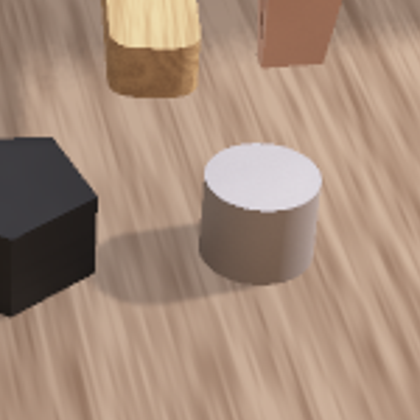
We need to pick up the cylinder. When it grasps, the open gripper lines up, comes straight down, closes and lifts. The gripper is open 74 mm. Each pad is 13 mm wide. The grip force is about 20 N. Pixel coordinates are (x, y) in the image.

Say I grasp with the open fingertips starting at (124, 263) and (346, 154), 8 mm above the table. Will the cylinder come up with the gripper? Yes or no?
Yes
